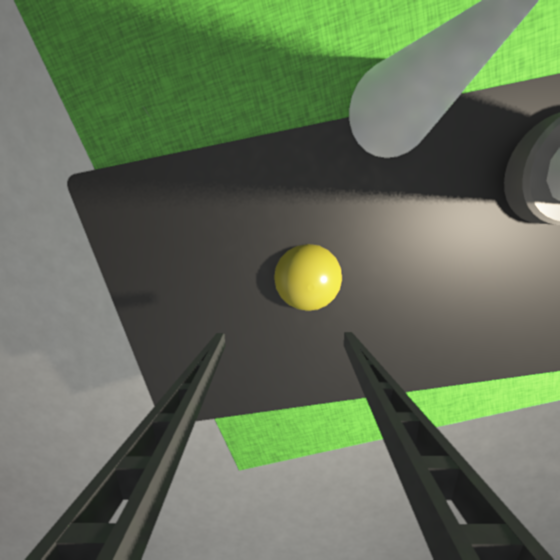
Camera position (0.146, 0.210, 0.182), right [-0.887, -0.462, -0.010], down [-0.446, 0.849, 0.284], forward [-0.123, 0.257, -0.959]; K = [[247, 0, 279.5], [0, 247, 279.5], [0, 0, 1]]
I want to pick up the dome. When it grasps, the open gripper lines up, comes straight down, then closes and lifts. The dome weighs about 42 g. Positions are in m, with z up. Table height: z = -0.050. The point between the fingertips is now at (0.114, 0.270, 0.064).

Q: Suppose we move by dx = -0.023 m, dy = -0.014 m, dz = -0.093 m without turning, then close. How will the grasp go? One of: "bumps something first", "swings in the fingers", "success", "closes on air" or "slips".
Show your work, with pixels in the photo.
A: Open fingertips: (277, 284) and (349, 283)
Their height above the table: 0.021 m
Way in: clear.
The fingers overlap it by 0.012 m from their tips.
They meet a corner or a slope.
That's too steep for friction to hold.
Answer: slips

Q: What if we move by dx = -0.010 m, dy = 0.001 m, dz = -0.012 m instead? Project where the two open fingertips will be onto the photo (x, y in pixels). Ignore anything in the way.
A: (244, 337) and (353, 337)

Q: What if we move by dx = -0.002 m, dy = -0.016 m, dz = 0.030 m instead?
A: (228, 349) and (386, 348)

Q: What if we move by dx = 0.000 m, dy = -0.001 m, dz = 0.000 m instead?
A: (225, 338) and (344, 337)

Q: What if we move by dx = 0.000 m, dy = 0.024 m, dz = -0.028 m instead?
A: (220, 345) and (315, 344)
